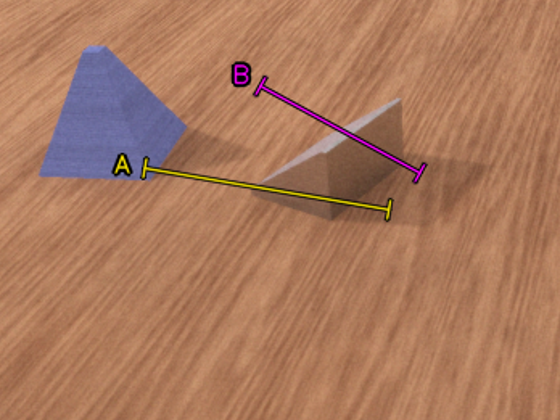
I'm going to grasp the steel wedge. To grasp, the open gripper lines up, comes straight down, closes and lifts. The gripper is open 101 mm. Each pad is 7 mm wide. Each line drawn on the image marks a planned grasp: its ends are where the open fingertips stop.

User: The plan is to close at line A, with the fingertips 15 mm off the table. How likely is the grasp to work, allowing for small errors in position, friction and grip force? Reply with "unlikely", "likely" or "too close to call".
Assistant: unlikely
